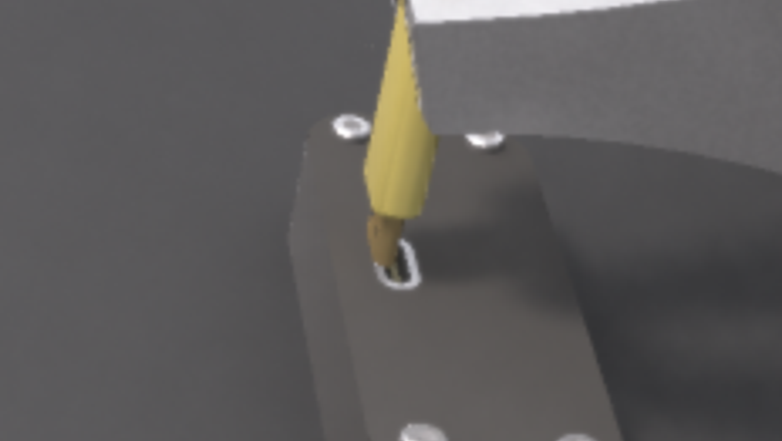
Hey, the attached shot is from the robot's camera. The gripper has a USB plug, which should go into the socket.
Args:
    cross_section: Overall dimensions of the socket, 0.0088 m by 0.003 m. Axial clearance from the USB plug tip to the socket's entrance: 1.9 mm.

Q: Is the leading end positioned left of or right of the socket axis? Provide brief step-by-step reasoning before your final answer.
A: Leading end at (380, 248), socket at (394, 262)
Gap along the axis ≈ 1.9 mm
Pushed straight in, it lands at (377, 262)
Its miss has a component of 17.3 px left
Scale that way ≈ 8.89 px/mm
Offset = 17.3 / 8.89 = 1.9 mm
Final answer: left

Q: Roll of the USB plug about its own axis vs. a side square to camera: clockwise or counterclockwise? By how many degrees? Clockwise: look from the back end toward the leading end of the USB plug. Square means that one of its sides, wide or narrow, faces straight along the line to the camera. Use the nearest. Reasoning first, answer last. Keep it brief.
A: Across its leading end, its midline runs from (369, 247) to (391, 248)
Square to the camera, that would run from (369, 245) to (391, 250)
So it's rolled about 14° counterclockwise
Final answer: counterclockwise, 14°
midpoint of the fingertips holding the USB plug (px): (402, 23)
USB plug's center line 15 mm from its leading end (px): (406, 129)
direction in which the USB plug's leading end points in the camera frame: [-0.10, 0.72, 0.69]
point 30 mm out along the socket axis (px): (450, 18)
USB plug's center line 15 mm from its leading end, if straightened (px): (406, 129)
